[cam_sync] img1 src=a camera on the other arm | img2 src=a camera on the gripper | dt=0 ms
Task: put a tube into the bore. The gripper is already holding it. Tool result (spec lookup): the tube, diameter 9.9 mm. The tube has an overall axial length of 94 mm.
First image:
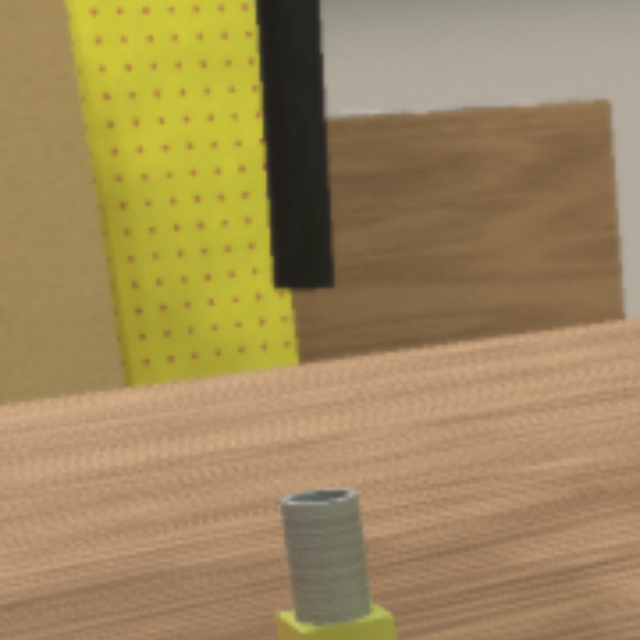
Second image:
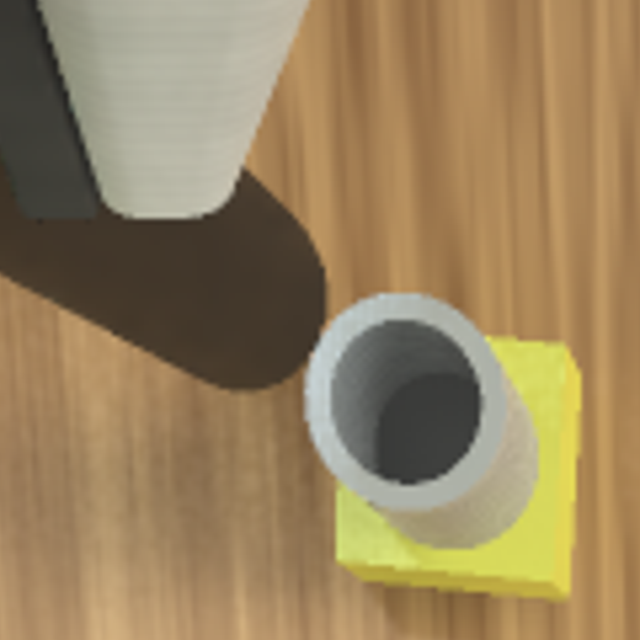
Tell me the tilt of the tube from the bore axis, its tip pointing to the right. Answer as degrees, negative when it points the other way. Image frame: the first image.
-4
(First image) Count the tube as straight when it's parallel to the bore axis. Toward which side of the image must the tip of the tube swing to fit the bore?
Right
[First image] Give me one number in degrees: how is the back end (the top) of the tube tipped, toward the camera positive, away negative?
-3°
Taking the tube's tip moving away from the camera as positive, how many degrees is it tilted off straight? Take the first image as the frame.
-3°
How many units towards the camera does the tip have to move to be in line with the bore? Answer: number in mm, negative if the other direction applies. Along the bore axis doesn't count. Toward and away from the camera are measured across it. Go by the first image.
-3.5
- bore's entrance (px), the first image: (319, 496)
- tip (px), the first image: (304, 289)
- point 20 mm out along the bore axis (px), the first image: (304, 376)
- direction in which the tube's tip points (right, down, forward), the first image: [0.02, 0.97, 0.23]
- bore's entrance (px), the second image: (405, 402)
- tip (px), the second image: (236, 291)
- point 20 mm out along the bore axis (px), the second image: (353, 340)
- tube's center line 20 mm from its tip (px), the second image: (159, 234)
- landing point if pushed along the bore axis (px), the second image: (348, 406)
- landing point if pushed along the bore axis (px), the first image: (329, 498)
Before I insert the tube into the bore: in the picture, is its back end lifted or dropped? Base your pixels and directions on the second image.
Dropped
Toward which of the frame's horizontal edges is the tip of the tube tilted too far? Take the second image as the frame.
Toward the top edge
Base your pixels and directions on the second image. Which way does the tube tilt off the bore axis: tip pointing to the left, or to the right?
left
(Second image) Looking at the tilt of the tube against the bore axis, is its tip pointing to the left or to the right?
left
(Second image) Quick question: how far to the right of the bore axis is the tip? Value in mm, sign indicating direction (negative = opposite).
-3.8
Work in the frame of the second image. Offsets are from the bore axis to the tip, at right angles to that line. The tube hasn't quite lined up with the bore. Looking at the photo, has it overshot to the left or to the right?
It has overshot to the left.
